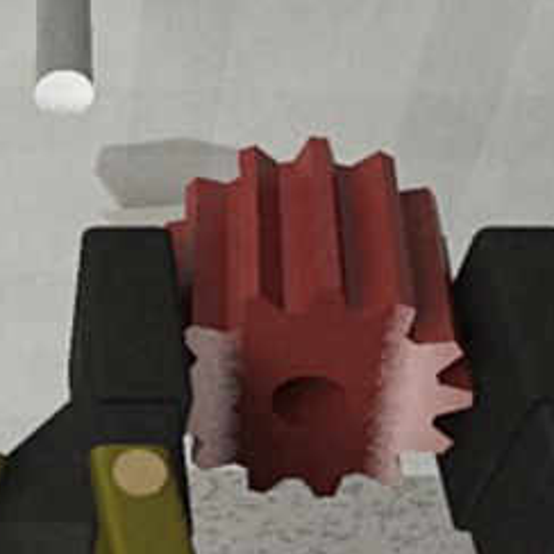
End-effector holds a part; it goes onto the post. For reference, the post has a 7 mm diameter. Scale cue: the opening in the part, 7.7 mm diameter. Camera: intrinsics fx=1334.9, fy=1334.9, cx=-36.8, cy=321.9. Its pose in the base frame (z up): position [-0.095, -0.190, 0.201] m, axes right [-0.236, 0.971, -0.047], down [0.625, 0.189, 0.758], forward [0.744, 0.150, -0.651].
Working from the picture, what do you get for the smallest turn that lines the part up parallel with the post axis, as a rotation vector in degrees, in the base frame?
[-6, 3, 0]
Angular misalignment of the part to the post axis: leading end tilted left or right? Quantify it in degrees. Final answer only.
Right, 4°
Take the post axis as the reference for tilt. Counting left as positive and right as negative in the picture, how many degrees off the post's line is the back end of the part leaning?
4°
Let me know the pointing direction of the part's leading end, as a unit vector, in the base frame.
[0.06, 0.11, -0.99]
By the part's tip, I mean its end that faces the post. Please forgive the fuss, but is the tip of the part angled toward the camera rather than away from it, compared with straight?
No
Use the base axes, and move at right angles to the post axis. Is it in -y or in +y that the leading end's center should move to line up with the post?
-y
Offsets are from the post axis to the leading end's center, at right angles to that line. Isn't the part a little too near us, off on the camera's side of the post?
No
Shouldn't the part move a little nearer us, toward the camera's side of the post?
Yes
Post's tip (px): [63, 94]
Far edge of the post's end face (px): [67, 116]
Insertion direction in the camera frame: [0.05, -0.76, 0.65]
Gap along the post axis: 18.3 mm
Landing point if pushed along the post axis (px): [282, 141]
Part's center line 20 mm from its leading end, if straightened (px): [322, 385]
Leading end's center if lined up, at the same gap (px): [64, 199]
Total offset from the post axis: 28.2 mm
